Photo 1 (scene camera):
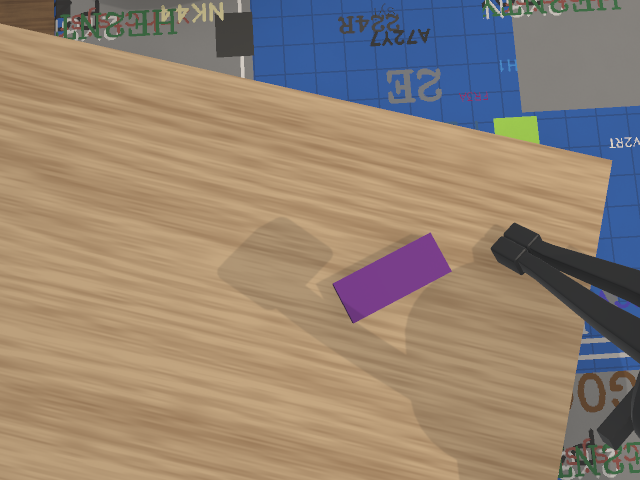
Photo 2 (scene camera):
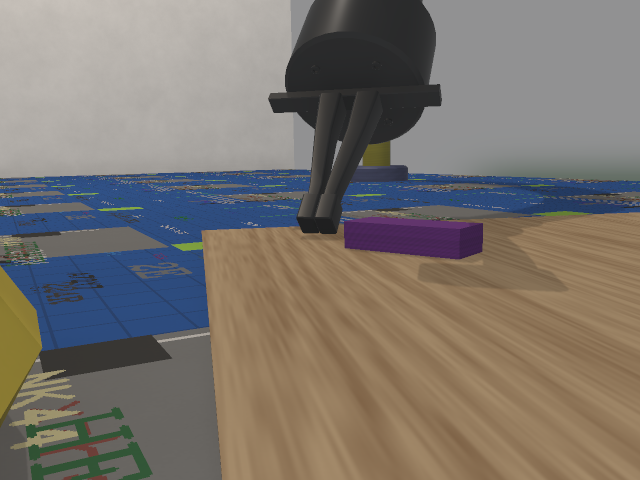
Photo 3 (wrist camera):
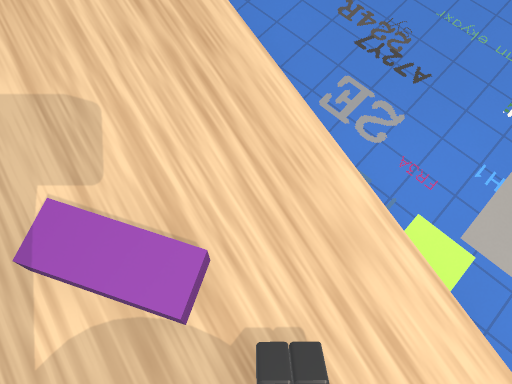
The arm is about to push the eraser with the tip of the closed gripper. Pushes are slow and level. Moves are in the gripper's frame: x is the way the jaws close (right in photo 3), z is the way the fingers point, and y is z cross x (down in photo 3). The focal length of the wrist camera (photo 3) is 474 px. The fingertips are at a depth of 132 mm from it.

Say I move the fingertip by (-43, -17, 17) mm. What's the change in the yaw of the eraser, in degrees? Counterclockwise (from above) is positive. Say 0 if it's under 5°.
0
